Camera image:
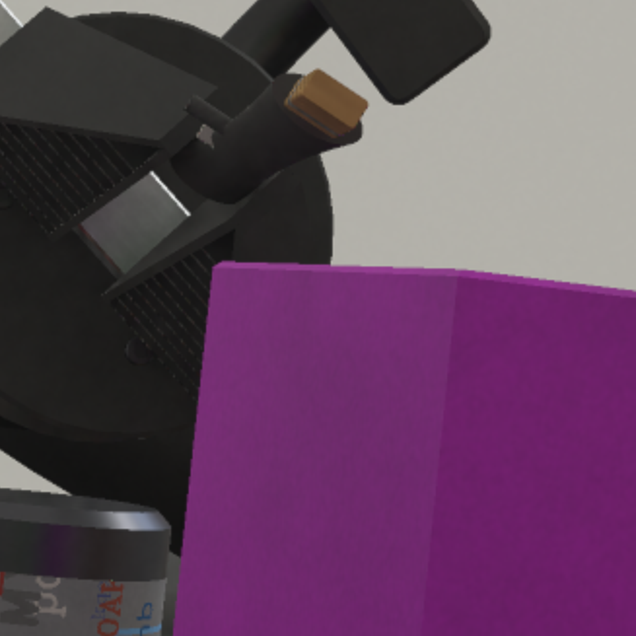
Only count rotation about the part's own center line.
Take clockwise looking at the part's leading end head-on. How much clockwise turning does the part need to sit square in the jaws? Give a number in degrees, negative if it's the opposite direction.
16

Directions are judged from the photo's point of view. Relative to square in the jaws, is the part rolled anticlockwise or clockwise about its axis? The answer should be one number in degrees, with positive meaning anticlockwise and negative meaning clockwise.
16
